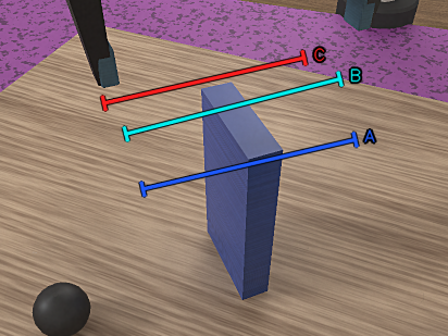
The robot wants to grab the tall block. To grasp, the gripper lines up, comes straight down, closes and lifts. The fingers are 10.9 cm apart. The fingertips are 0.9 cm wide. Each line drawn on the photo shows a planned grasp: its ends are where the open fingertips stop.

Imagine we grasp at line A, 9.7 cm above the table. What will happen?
It's held firmly, and lifts cleanly.
